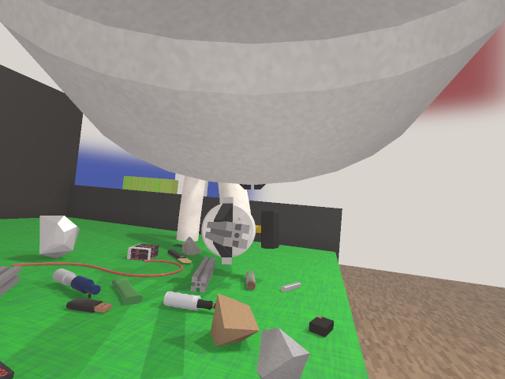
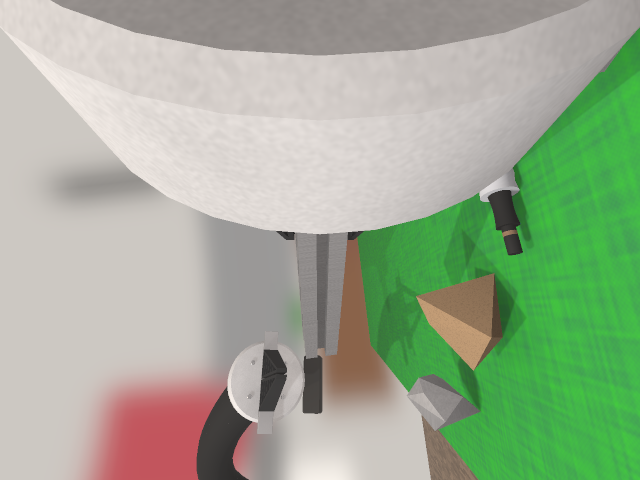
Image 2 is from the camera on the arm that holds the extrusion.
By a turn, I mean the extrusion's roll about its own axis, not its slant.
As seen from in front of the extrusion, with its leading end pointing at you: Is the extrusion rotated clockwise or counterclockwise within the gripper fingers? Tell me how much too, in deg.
Clockwise, 9°
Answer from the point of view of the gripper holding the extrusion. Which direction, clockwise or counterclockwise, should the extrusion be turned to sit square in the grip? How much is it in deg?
Clockwise, 9°
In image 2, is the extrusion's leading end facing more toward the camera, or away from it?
Away
